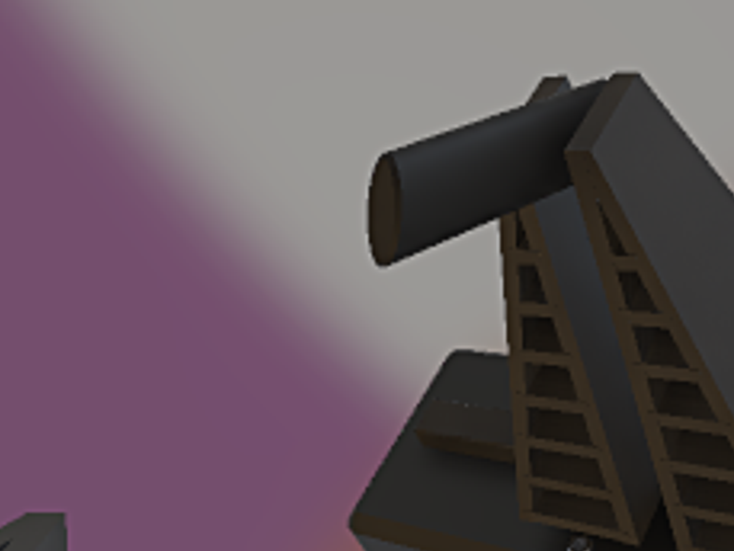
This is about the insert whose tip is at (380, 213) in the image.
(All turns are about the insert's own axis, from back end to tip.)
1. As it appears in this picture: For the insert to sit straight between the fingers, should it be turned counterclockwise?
Yes

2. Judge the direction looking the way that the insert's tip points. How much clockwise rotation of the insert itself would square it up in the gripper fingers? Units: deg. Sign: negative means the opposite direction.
+16.2
